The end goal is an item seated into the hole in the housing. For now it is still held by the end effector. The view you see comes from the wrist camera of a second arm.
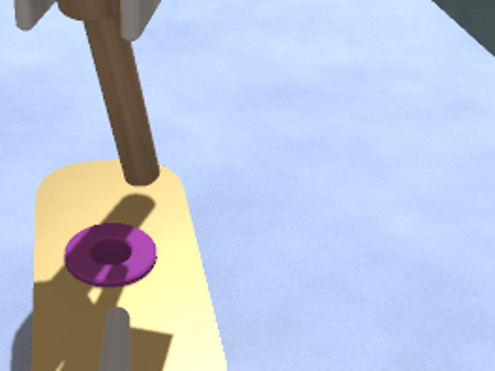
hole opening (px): (110, 250)
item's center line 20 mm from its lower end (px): (126, 109)
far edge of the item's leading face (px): (142, 167)
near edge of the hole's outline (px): (110, 264)
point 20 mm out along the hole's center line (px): (107, 167)
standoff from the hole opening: 3.5 mm
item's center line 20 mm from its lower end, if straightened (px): (142, 97)
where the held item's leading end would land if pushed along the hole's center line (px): (143, 190)
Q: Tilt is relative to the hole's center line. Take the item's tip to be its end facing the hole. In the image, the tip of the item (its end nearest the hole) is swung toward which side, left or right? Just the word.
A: right
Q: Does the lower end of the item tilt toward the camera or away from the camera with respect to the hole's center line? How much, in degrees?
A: 10.7 degrees away
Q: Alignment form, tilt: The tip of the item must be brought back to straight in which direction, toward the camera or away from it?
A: The tip must be brought back 10.7° toward the camera.
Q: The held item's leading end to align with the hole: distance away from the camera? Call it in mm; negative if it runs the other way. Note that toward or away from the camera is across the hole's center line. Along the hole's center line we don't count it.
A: -20.3
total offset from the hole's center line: 21.5 mm
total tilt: 14.4 degrees
